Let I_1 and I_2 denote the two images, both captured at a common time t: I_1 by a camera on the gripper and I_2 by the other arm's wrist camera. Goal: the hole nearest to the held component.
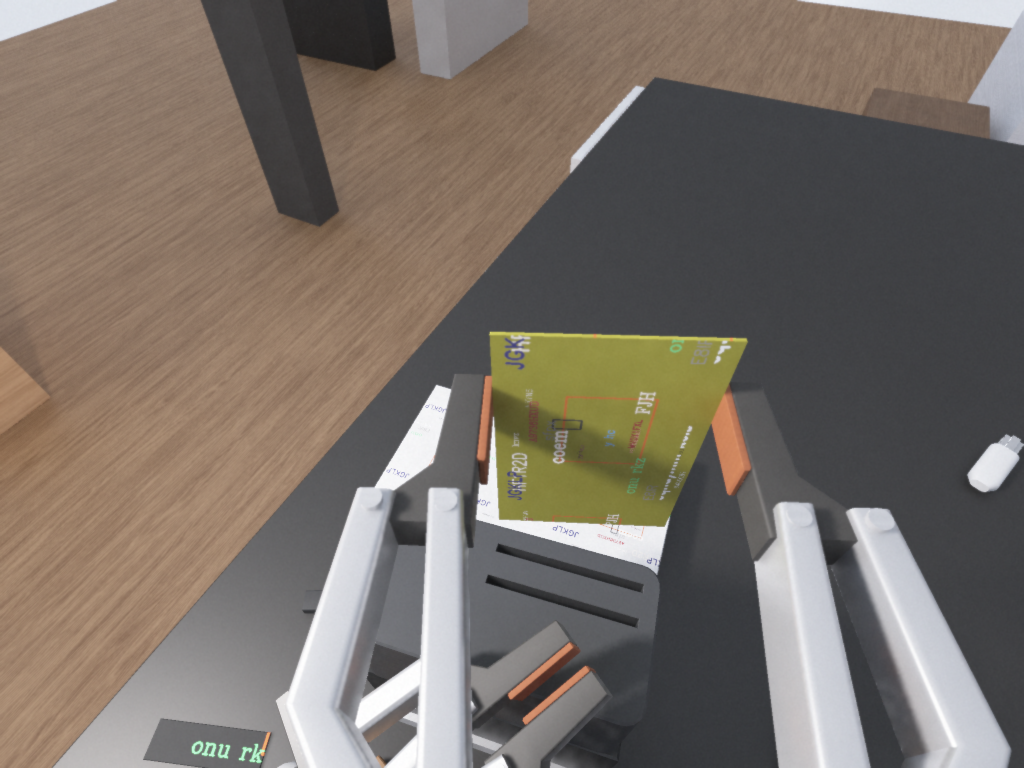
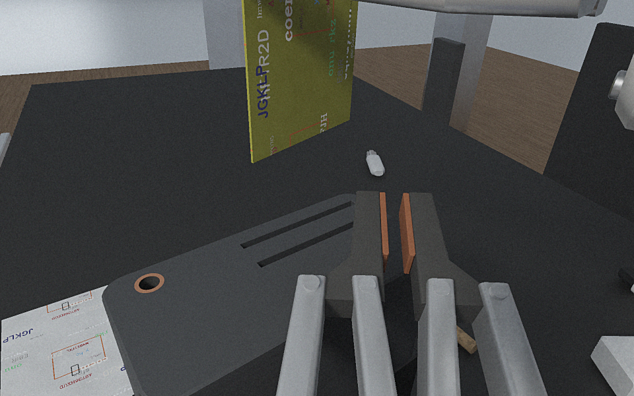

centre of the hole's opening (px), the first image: (568, 567)
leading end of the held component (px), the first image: (581, 522)
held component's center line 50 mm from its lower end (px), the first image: (598, 434)
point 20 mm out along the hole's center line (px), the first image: (572, 544)
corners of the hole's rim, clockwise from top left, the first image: (498, 543), (644, 584), (642, 592), (496, 550)
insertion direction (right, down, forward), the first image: [0.02, 0.64, 0.77]
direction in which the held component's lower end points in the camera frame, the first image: [0.02, 0.64, 0.77]
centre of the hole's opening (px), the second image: (302, 222)
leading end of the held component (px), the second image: (306, 139)
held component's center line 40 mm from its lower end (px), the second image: (308, 23)
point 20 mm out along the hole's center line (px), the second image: (303, 180)
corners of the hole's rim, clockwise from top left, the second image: (239, 244), (351, 200), (356, 203), (244, 248)
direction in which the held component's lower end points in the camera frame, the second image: [-0.03, 0.85, 0.53]
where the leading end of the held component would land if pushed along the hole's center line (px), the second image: (304, 220)
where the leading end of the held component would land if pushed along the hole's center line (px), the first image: (572, 567)
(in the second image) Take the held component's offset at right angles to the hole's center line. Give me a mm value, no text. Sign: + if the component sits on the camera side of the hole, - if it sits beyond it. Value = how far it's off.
-1.2
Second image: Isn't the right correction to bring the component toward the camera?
Yes
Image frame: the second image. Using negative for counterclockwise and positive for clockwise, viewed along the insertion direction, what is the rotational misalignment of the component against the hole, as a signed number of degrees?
-14°
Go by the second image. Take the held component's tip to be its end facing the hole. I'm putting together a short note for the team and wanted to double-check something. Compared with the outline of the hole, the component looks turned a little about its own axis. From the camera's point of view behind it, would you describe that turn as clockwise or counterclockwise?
Counterclockwise
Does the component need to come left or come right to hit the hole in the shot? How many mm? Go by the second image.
Left, 0.9 mm
